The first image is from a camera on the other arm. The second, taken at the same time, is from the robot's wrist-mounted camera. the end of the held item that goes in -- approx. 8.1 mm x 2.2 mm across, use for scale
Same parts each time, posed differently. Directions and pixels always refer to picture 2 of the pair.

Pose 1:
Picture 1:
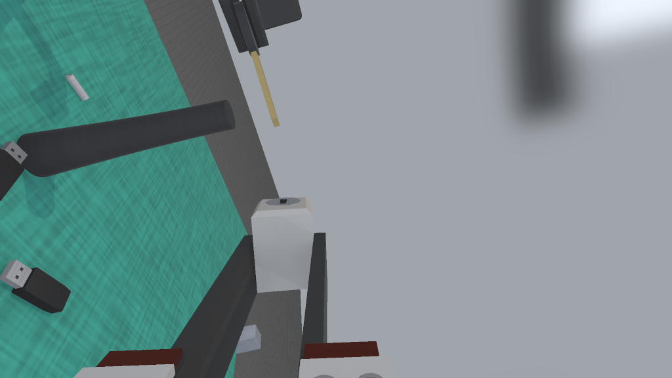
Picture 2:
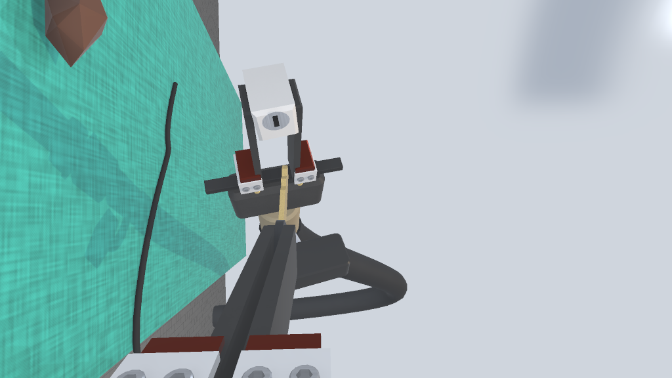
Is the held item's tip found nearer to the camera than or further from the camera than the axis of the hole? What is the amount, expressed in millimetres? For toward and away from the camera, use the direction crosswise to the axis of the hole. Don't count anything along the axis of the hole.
nearer, 4 mm

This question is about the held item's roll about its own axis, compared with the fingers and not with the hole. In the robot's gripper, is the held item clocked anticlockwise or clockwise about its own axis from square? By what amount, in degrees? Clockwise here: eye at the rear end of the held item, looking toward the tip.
0.0°

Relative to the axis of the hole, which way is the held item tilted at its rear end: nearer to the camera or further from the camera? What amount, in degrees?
nearer, 1.3°

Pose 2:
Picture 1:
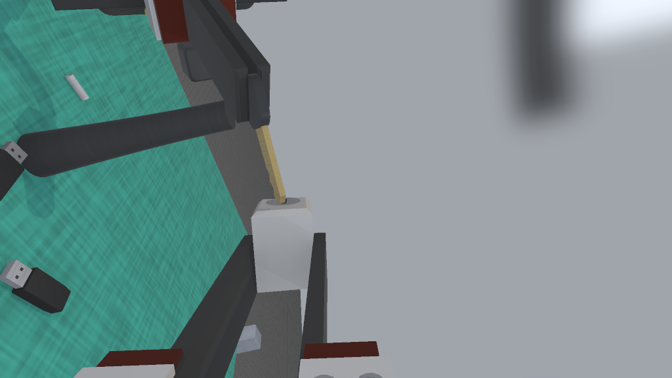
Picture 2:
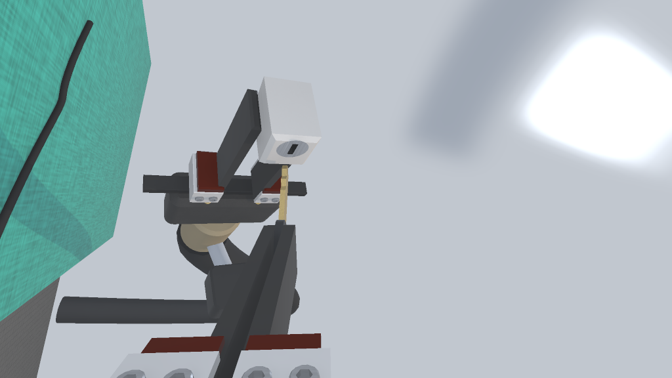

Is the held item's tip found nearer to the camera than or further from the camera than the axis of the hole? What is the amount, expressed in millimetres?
further, 11 mm

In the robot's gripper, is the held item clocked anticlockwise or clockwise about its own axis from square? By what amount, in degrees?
0.0°

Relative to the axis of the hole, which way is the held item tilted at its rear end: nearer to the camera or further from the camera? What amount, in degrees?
nearer, 6.0°

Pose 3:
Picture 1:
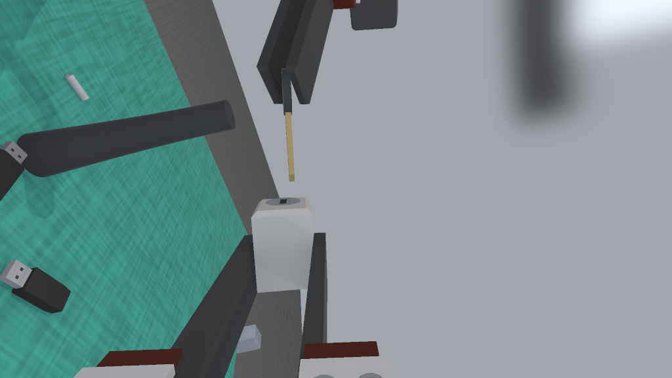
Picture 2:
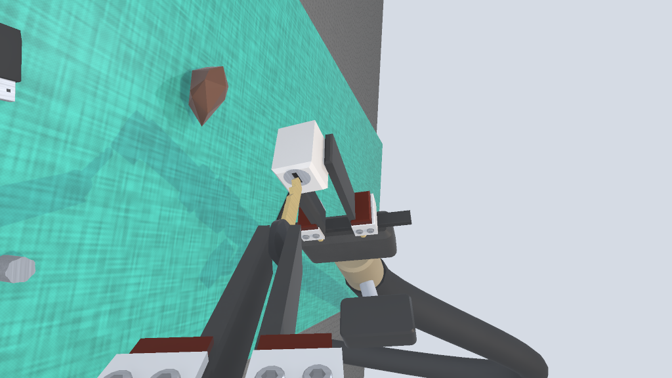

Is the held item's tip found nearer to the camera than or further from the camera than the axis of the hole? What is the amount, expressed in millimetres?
nearer, 8 mm

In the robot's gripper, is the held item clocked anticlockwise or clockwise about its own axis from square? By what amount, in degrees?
anticlockwise, 22.4°

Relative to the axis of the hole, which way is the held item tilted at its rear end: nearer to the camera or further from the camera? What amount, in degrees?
nearer, 6.8°

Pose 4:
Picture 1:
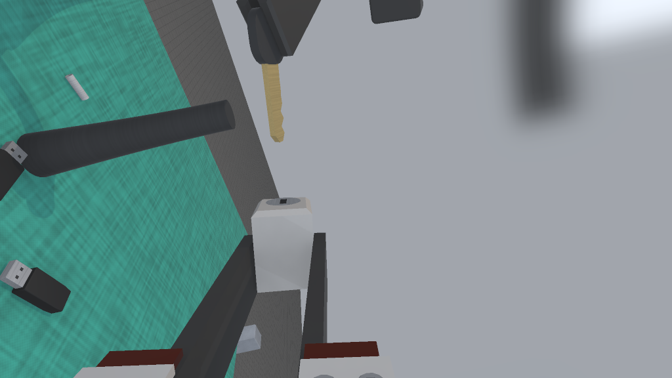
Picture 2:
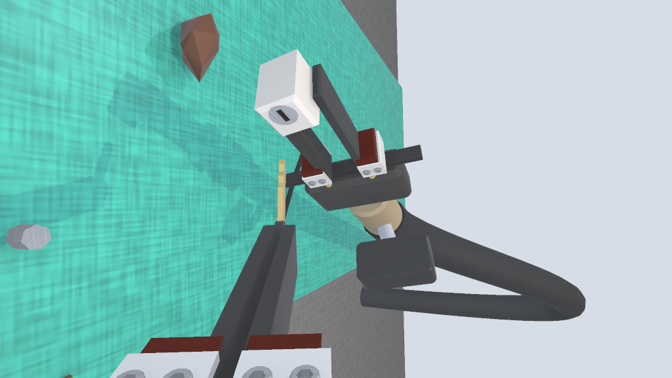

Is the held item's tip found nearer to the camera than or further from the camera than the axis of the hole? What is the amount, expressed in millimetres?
further, 2 mm

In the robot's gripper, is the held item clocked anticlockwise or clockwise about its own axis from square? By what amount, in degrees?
0.0°

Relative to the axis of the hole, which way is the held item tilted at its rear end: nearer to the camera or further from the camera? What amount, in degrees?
further, 8.5°

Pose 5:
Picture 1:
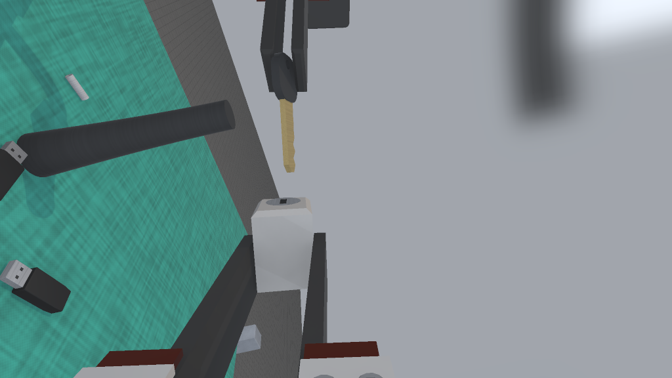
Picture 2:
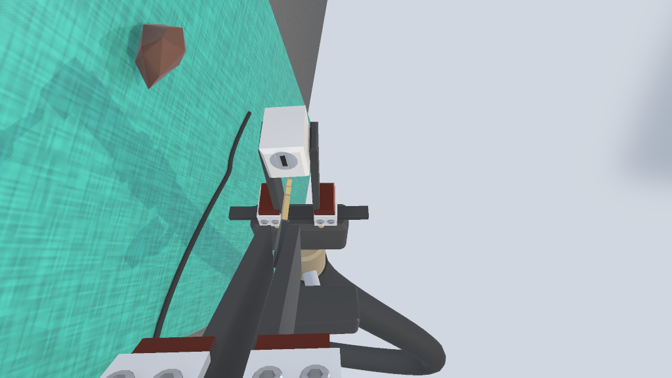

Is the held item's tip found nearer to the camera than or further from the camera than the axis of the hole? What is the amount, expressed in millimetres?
nearer, 1 mm

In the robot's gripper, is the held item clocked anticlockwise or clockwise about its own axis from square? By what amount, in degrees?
clockwise, 16.0°

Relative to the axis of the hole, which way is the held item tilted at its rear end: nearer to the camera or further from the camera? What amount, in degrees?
nearer, 8.3°

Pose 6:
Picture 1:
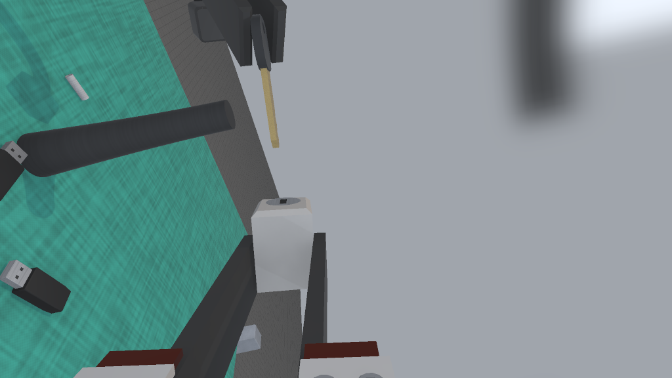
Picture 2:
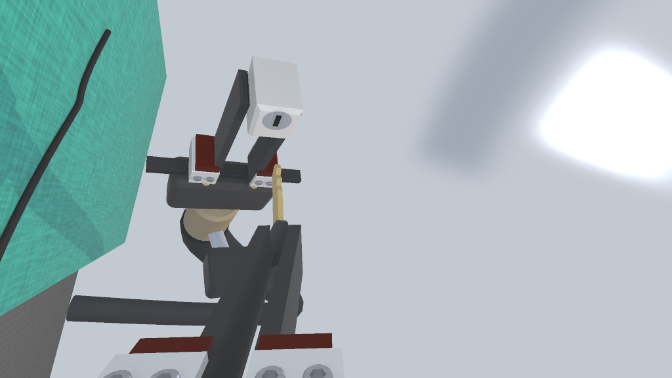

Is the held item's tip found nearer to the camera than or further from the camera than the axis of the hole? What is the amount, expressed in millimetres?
further, 4 mm

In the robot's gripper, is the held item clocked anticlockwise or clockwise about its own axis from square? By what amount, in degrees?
clockwise, 24.2°

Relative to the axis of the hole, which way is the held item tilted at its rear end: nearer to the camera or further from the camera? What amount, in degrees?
nearer, 1.2°
